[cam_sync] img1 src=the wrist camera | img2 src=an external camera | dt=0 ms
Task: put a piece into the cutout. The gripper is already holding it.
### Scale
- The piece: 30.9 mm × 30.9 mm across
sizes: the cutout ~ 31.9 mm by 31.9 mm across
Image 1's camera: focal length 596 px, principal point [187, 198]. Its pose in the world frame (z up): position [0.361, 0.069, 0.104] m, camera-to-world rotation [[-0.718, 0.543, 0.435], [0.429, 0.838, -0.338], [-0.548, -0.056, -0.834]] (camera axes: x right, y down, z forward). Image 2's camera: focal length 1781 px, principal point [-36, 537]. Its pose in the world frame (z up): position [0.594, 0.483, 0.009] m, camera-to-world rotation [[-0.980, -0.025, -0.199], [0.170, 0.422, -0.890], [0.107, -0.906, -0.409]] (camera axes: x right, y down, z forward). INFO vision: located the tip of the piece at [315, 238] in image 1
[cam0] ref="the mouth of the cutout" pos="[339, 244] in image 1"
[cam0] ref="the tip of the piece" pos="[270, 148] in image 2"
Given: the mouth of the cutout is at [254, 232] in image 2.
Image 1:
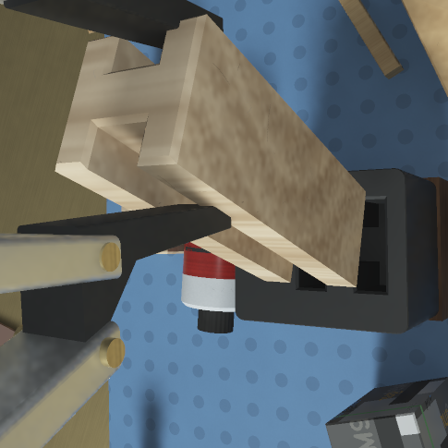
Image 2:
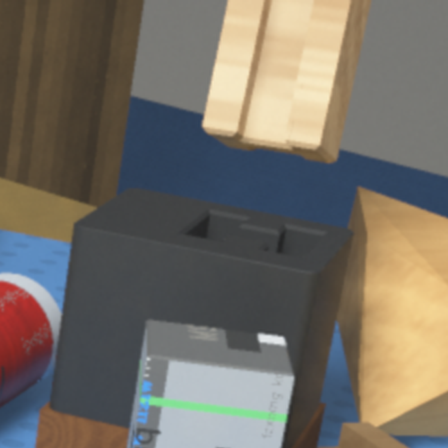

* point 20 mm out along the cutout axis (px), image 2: [267, 158]
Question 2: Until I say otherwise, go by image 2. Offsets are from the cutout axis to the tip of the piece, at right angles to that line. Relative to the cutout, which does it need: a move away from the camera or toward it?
toward
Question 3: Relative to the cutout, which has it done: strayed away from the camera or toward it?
away
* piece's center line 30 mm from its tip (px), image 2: [294, 33]
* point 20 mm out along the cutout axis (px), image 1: [319, 245]
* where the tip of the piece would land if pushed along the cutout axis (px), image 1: [338, 238]
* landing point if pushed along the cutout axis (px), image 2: [255, 230]
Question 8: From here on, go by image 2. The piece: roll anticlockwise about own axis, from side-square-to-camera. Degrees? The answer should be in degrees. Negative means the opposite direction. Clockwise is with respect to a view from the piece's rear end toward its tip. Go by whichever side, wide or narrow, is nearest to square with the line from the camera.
-11
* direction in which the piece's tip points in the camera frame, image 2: [-0.19, 0.97, 0.14]
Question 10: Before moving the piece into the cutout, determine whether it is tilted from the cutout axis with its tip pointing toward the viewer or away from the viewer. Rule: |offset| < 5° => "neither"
toward
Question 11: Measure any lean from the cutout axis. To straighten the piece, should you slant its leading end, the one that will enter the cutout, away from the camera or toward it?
away
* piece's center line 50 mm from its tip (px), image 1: [244, 184]
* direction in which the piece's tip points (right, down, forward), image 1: [0.54, 0.34, 0.77]
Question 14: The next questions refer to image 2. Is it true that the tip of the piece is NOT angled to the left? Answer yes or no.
no
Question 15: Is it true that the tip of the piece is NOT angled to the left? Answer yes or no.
no
